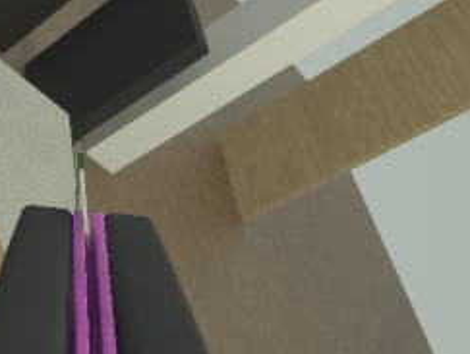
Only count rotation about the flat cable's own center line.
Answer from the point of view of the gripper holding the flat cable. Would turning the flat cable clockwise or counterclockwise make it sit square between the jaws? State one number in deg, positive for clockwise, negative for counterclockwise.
5
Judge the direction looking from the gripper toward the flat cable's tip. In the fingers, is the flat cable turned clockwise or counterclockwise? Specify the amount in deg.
counterclockwise, 5°
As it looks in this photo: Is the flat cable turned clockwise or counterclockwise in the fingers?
counterclockwise
